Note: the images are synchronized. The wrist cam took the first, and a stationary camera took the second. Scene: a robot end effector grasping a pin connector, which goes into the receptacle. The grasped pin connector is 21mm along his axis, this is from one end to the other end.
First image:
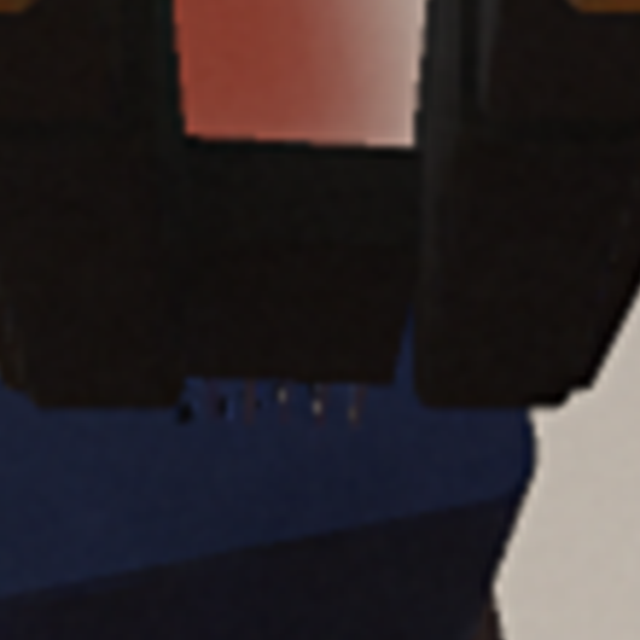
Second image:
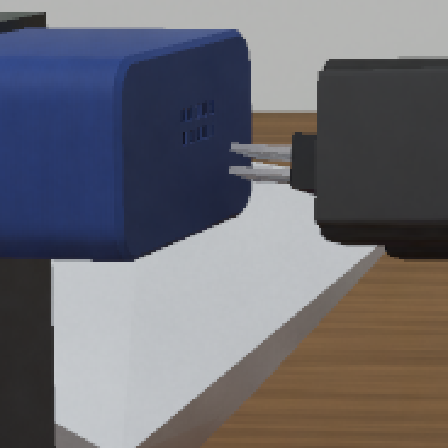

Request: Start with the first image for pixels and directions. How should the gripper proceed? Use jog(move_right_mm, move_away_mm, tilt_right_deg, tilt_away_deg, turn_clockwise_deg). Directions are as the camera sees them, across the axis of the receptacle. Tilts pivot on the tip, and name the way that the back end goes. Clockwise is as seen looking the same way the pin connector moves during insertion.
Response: jog(-2.6, 4.1, -2, 1, -12)
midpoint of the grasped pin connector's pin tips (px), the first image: (283, 402)
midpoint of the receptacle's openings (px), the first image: (248, 383)
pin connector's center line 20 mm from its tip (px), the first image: (303, 198)
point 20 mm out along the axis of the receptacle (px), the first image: (247, 179)
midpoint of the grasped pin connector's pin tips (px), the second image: (243, 163)
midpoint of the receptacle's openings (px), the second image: (198, 122)
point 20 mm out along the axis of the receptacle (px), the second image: (369, 125)
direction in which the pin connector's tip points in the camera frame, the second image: [-0.95, -0.01, 0.31]
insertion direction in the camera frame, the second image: [-0.94, 0.02, 0.34]
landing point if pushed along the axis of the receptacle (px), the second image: (203, 162)
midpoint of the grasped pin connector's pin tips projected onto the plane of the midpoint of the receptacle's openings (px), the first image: (282, 440)
